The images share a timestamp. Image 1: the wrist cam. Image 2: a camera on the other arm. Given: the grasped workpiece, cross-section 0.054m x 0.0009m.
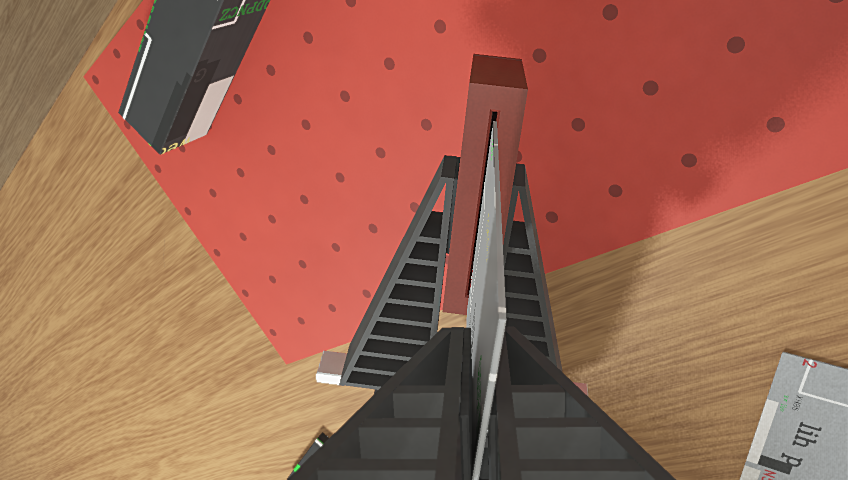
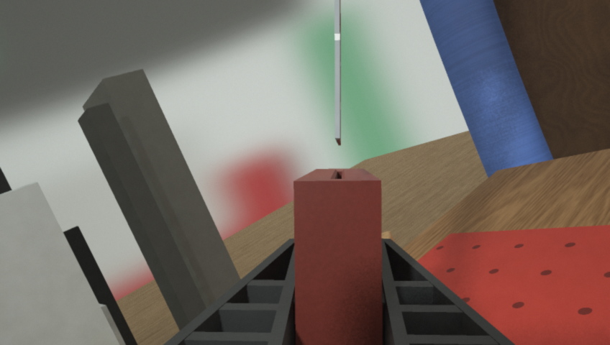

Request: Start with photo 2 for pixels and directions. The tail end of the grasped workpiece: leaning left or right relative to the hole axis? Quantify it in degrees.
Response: 0 degrees
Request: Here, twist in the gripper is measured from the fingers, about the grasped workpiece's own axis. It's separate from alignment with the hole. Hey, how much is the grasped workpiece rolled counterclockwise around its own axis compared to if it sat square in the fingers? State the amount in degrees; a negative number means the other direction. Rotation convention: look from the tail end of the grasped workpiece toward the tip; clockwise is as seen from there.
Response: -8
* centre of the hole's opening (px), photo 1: (481, 210)
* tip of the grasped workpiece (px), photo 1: (480, 221)
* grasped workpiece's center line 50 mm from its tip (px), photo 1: (478, 332)
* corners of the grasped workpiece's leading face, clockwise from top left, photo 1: (492, 126), (496, 126), (470, 304), (467, 304)
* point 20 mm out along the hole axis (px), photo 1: (479, 244)
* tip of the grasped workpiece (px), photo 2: (338, 143)
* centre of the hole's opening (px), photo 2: (338, 172)
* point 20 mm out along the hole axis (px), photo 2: (338, 88)
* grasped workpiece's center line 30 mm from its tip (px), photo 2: (338, 16)
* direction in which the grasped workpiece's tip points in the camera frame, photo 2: [0.00, 1.00, 0.03]
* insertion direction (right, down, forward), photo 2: [0.01, 1.00, 0.04]
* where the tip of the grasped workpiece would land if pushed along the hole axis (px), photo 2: (339, 172)
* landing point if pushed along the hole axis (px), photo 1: (481, 210)
